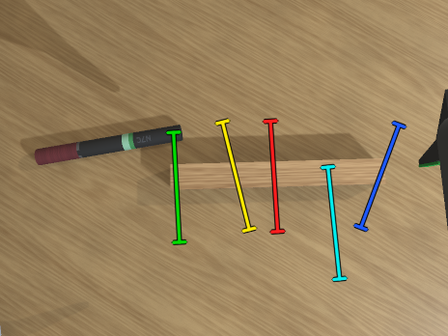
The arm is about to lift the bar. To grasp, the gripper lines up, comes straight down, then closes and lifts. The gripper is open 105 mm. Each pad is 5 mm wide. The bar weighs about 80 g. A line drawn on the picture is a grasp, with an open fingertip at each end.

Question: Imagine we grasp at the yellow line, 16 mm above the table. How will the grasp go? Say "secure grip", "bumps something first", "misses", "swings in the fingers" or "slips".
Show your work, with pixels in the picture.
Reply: Open fingertips: (222, 122) and (249, 229)
Way in: clear.
The fingers overlap it by 12 mm from their tips.
Width at the pads: 24 mm
Once gripped, the pads press on it about 15° from head-on.
Weight: about 80 g
Center of mass: (277, 174), 39 mm horizontally from the middle of where it's gripped
The pads can hold that.
Answer: secure grip
